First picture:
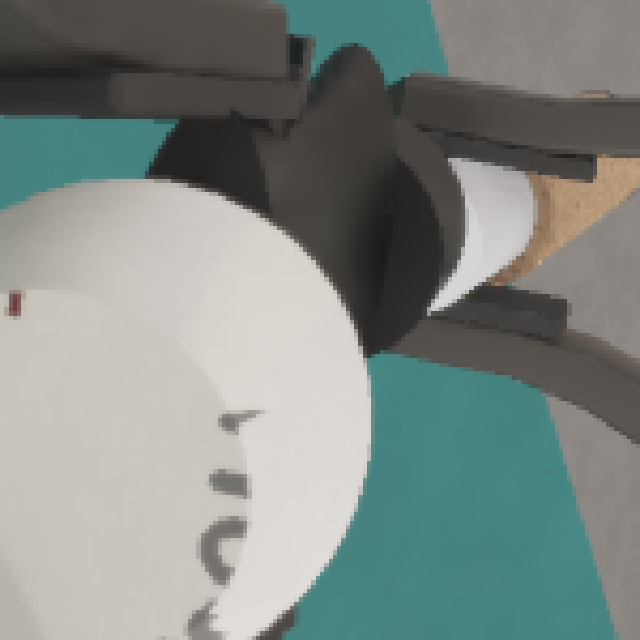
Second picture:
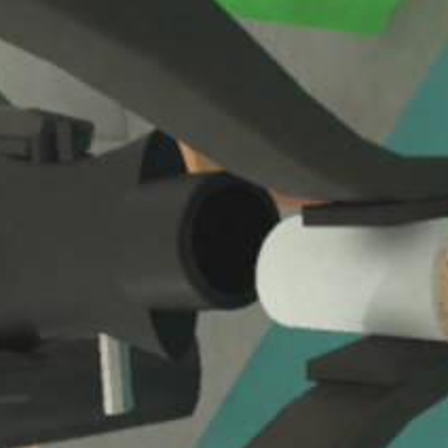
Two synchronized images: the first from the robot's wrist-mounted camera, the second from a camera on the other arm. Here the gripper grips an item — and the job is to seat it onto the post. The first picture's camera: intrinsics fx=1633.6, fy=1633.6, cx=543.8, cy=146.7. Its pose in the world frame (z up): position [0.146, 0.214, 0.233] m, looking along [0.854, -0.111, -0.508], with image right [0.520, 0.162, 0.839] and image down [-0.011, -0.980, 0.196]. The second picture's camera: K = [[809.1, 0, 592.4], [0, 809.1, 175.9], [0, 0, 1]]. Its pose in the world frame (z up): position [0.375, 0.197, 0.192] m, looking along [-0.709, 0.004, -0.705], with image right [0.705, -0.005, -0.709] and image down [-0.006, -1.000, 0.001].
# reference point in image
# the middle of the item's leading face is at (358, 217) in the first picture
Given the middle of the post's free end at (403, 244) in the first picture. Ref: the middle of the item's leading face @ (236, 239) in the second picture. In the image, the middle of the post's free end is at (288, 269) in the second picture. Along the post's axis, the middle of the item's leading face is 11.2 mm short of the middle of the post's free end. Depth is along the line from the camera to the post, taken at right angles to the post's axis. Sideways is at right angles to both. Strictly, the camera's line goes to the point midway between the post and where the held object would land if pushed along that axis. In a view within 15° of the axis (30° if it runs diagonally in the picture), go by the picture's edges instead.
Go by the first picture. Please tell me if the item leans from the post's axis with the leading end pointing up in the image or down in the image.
up
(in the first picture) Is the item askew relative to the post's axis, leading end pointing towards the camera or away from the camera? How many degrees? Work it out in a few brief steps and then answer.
If it were straight, the item would be seen about 19° from end-on
It's seen about 18° from end-on
Its back end leans 19 - 18 = 1° towards the camera, so its leading end points away from the camera
Answer: away, 1 deg
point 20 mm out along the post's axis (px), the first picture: (336, 277)
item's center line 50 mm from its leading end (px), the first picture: (161, 391)
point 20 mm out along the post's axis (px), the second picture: (182, 264)
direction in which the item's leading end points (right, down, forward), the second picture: [0.94, -0.07, -0.33]
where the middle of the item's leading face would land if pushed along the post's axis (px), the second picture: (297, 241)
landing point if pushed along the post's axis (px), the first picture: (394, 203)
